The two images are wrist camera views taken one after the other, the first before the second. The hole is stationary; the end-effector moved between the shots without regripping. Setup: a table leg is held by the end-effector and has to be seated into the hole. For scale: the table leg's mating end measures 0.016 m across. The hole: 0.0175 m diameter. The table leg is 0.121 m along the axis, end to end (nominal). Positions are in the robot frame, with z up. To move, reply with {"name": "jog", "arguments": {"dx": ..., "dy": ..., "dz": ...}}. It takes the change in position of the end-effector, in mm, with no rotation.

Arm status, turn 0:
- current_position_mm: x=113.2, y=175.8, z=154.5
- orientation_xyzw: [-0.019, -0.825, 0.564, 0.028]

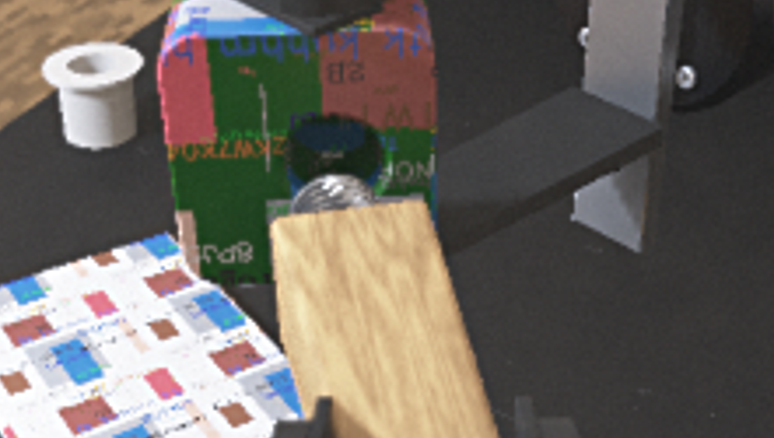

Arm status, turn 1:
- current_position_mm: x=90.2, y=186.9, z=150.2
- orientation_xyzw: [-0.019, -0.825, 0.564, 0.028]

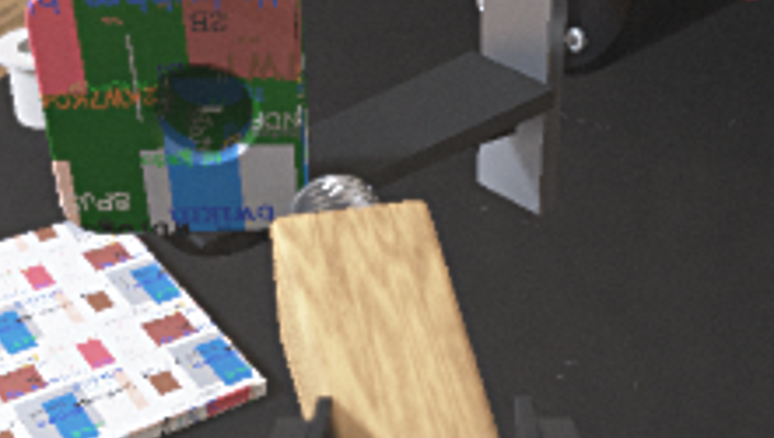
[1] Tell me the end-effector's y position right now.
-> 186.9 mm

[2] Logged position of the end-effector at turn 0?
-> x=113.2, y=175.8, z=154.5

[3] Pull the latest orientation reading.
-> [-0.019, -0.825, 0.564, 0.028]

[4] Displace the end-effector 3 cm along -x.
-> {"name": "jog", "arguments": {"dx": -30.0, "dy": 0.0, "dz": 0.0}}
